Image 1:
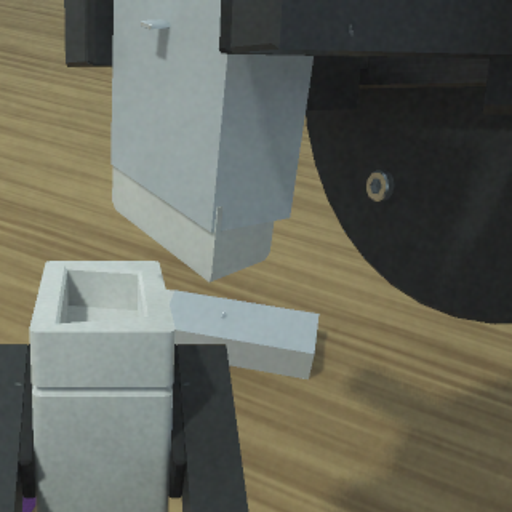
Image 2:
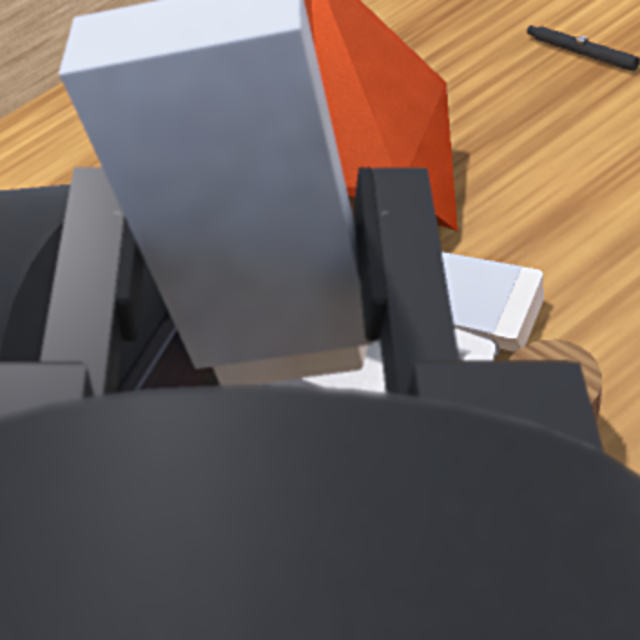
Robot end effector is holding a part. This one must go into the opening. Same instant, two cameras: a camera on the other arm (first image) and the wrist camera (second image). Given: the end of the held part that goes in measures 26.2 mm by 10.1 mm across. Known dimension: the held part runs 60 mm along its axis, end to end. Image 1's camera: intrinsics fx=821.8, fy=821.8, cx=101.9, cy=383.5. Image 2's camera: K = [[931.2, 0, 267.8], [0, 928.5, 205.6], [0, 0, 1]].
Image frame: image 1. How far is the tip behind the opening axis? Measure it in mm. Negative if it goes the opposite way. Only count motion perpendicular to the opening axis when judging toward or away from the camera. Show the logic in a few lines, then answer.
Image 1: tip at [190, 236], opening at [102, 291]
Image 2: tip at [292, 353], opening at [374, 351]
Let g be the gap along the axis, d the offset away from image 1's camera, and s the offset to the right in image 1
s ≈ 12.0 mm
In image 1 it looks 7.2 mm out along the axis: 0.96 g + 0.29 d - 0.01 s = 7.2
In image 2 it looks -12.2 mm across the axis (right is positive): 0.93 d - 0.36 s = -12.2
Solving: g = 10.2 mm, d = -8.5 mm
Answer: -8.5

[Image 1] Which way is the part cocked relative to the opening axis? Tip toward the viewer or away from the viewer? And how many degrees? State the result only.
Away, 10°

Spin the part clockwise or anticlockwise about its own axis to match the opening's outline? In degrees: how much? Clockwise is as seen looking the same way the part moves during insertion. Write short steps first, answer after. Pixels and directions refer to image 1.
Across its tip, its midline runs from [158, 243] to [221, 231]
Matched to the opening, that would run from [153, 236] to [226, 237]
So it's rolled about 26° anticlockwise
Answer: Clockwise, 26°

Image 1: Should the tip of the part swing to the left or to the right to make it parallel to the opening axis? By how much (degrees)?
Right, 1°
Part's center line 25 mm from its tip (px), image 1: [205, 34]
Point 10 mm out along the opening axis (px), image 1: [102, 223]
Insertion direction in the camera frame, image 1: [0.00, 0.92, 0.39]
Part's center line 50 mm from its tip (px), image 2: [204, 92]
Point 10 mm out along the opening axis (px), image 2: [376, 315]
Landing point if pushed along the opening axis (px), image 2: [294, 389]
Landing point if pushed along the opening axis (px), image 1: [187, 310]

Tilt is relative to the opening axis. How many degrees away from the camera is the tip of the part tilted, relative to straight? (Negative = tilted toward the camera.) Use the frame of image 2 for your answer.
-3°

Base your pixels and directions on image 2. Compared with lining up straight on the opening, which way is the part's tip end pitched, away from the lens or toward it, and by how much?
Toward the lens, 3°
